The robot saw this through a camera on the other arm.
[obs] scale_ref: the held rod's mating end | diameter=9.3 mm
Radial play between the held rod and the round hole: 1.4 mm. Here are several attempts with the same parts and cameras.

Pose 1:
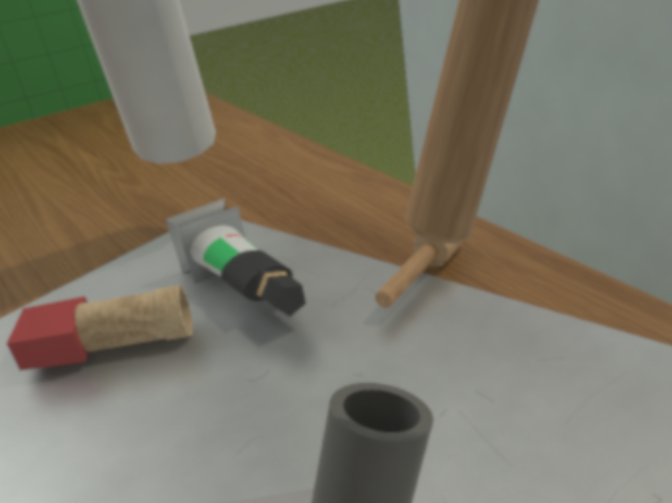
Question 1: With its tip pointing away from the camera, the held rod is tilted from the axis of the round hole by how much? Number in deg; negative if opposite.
0
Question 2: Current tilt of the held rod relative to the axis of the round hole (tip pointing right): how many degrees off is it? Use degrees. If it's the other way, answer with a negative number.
-2
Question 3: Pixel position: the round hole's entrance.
[381, 410]

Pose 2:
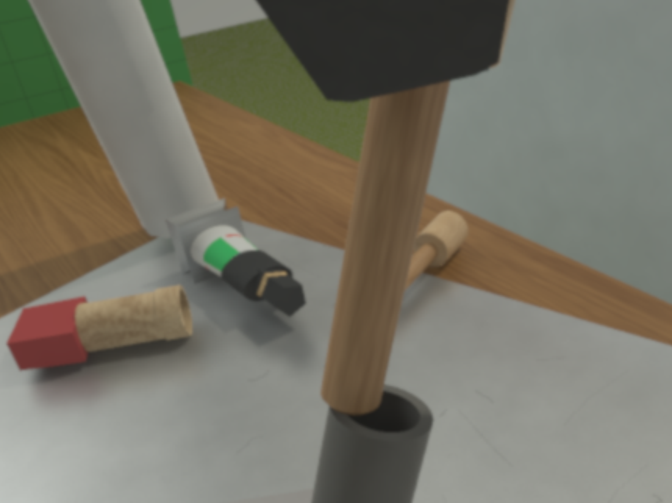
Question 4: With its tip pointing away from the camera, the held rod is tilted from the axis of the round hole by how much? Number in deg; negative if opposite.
+2
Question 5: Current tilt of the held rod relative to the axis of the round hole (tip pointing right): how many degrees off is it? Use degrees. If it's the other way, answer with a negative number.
0
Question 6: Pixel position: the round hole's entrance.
[381, 410]

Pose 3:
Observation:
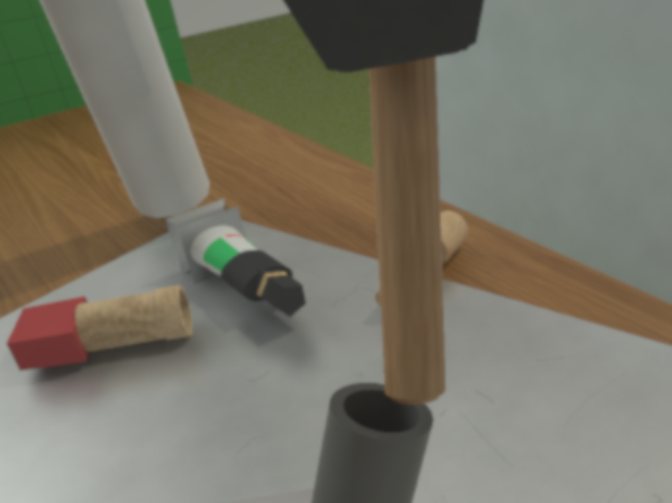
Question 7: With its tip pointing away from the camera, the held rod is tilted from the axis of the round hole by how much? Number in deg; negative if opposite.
-12
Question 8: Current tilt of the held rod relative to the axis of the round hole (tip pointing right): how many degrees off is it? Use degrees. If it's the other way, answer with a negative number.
+15
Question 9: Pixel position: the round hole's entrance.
[381, 410]

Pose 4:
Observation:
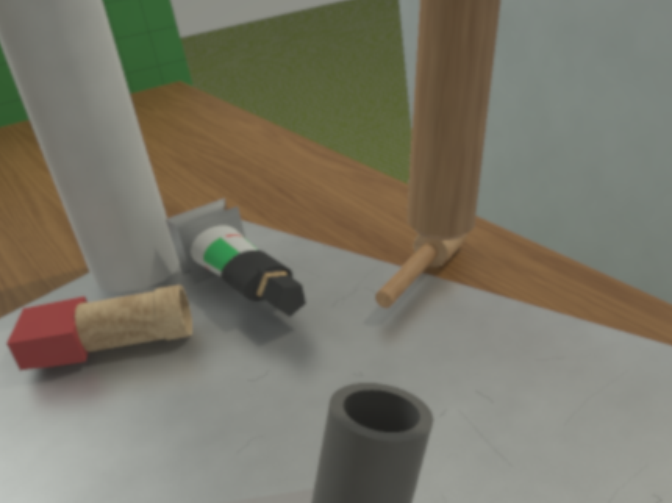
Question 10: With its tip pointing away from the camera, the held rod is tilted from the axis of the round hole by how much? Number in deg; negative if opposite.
+8
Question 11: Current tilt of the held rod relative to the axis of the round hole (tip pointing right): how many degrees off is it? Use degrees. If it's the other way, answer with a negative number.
+8
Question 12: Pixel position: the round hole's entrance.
[381, 410]

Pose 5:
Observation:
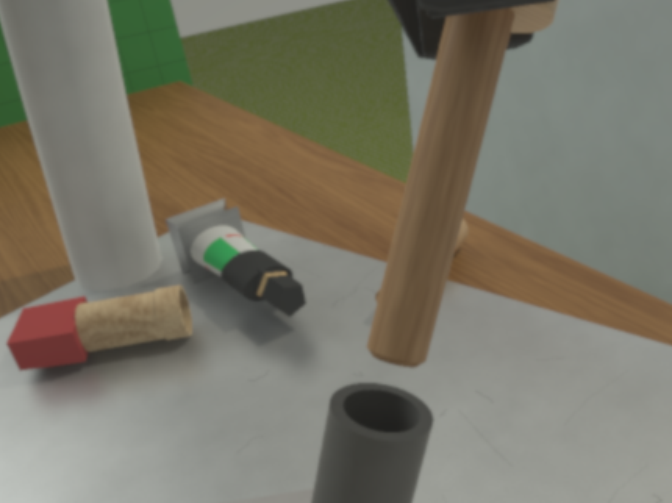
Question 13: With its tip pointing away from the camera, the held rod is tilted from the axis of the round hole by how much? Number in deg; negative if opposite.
-17
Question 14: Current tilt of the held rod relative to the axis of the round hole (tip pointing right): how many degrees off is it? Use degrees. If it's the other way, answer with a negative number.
-2
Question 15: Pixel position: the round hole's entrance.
[381, 410]

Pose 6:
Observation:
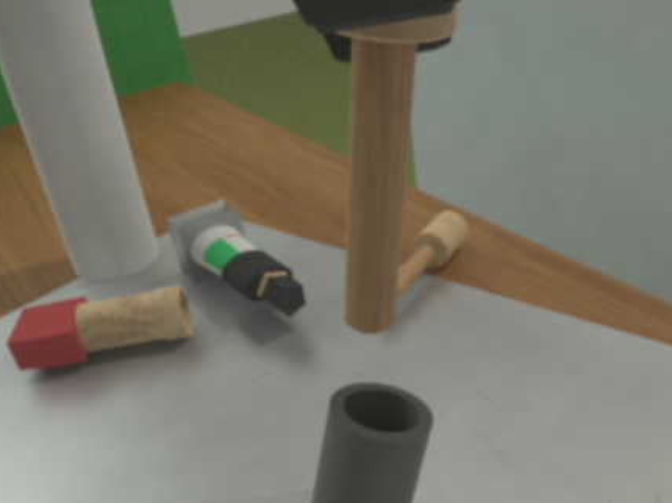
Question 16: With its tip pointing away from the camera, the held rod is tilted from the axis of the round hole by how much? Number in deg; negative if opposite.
+11
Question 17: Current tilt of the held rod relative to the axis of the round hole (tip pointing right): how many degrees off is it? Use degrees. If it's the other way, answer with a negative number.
+6
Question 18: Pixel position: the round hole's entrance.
[381, 410]

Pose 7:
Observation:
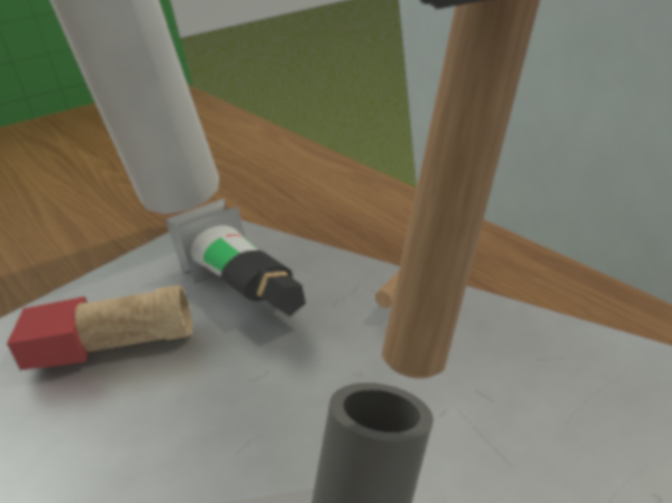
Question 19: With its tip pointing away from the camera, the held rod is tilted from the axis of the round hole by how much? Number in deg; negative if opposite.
0
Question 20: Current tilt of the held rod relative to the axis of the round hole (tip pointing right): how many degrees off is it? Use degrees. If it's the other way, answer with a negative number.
0
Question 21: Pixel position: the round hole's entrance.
[381, 410]

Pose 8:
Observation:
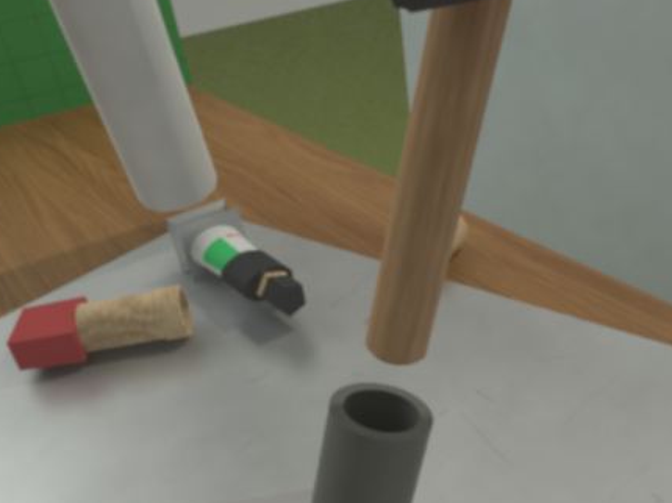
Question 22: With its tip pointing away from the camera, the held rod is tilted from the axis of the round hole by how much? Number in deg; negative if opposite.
0
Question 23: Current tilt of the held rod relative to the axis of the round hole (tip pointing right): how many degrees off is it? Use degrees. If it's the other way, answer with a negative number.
0
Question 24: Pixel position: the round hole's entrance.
[381, 410]
